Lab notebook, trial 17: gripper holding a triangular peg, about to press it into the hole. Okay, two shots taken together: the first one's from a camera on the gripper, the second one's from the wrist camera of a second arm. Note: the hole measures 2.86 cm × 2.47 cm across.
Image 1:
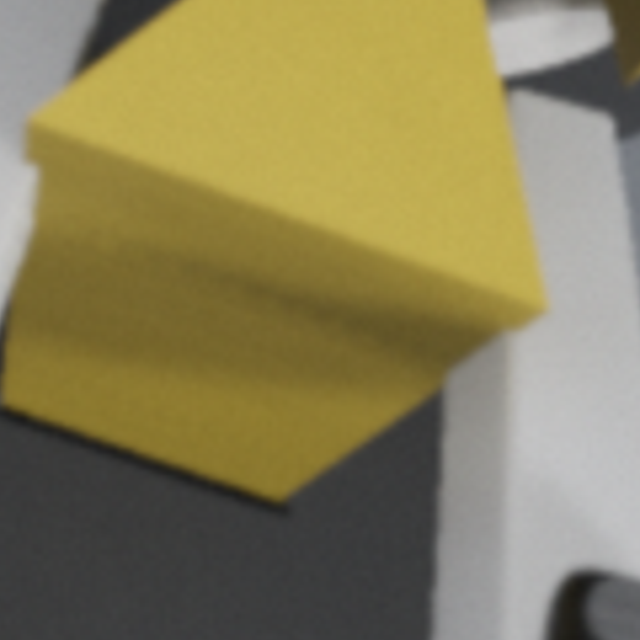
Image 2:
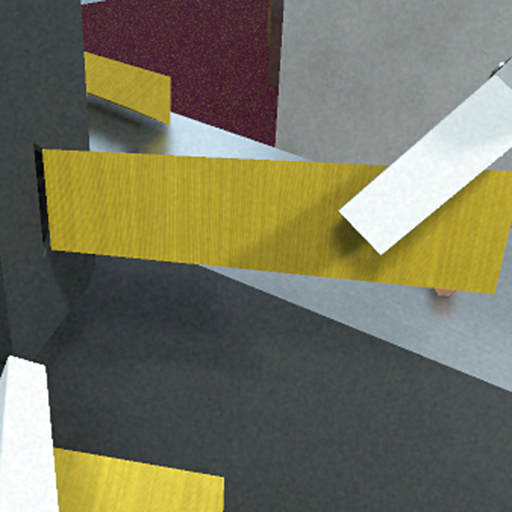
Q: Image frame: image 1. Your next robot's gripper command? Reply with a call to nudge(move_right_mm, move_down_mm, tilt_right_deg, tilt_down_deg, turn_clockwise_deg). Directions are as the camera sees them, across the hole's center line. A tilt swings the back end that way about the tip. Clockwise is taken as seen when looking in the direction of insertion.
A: nudge(0.0, 0.0, 0, 0, 0)
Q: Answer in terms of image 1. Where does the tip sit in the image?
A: (171, 371)
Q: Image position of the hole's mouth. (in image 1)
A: (169, 374)
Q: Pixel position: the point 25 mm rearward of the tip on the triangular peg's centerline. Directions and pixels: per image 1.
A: (195, 329)
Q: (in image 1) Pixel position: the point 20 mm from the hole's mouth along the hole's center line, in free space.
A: (188, 342)
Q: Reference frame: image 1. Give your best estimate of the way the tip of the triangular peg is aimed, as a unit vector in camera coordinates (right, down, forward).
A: [-0.24, 0.33, 0.92]
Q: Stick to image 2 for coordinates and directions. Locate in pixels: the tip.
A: (58, 190)
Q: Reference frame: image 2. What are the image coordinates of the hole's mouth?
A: (52, 189)
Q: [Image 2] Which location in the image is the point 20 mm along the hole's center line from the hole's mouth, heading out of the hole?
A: (122, 194)
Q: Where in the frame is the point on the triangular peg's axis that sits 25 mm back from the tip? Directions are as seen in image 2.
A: (147, 196)
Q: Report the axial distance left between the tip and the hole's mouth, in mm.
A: 1.8
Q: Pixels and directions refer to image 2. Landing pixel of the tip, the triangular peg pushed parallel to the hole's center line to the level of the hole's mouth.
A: (52, 189)
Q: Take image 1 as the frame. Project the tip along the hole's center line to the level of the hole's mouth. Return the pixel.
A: (169, 374)
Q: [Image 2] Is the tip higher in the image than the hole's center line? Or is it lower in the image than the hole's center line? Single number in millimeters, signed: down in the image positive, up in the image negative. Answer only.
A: 0.0
